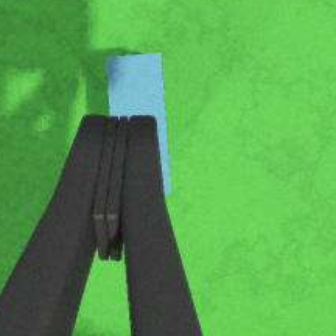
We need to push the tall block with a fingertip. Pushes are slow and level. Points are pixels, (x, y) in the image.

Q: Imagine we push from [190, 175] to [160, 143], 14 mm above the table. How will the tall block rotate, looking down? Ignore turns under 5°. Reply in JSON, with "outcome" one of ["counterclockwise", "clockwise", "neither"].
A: {"outcome": "clockwise"}
